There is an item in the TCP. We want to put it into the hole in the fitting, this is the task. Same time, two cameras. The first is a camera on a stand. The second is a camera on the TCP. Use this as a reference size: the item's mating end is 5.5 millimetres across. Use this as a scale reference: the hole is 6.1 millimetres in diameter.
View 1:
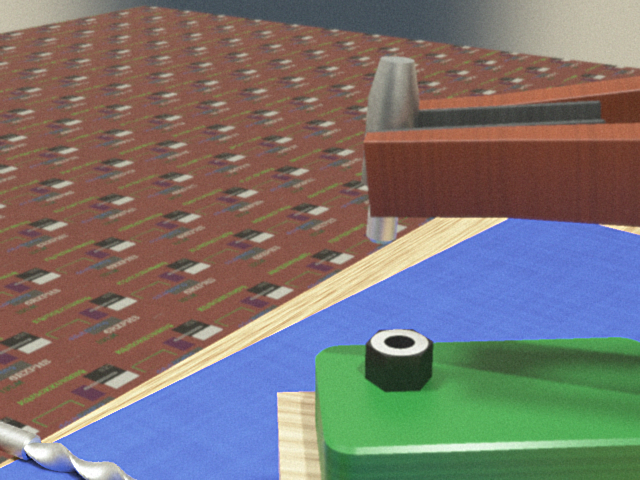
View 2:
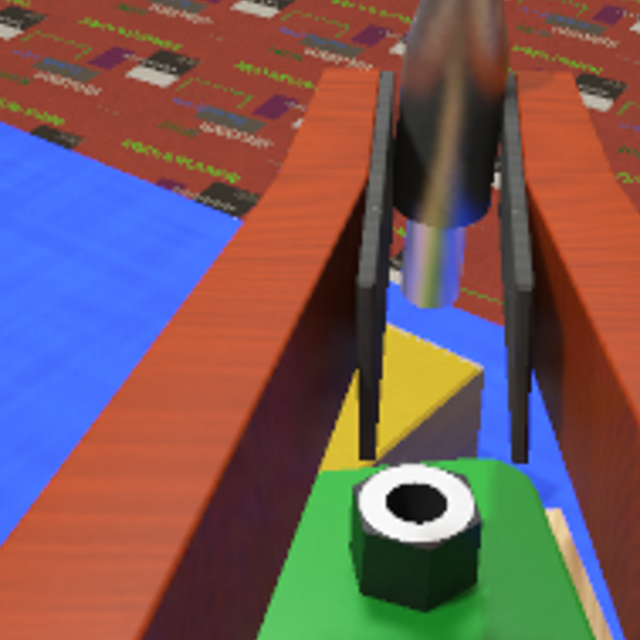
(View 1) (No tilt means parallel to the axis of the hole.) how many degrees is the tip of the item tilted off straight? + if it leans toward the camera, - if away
+2°
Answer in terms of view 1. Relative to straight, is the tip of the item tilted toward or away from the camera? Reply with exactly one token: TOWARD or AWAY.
TOWARD
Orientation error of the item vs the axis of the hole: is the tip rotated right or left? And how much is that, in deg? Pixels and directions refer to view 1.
Left, 4°
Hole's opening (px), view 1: (399, 342)
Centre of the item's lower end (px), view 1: (380, 240)
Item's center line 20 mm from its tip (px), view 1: (390, 134)
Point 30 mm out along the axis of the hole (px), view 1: (403, 193)
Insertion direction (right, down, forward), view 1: [0.00, 0.93, 0.36]
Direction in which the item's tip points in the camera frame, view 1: [-0.07, 0.94, 0.34]
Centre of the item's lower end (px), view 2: (428, 296)
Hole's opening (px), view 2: (416, 503)
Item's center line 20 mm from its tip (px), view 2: (450, 113)
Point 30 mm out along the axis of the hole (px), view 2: (435, 233)
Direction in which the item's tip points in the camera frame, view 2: [-0.09, 0.88, 0.47]
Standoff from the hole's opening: 20.7 mm
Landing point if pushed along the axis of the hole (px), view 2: (416, 475)
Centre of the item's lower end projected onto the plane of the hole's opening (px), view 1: (378, 341)
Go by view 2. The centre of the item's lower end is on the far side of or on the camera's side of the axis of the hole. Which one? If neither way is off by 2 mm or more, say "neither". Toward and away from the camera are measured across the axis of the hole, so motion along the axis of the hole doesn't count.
Far side
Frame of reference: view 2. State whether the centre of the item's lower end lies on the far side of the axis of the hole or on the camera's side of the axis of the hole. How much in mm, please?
Far side, 3.9 mm
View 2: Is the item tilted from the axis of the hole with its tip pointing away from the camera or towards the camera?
Away
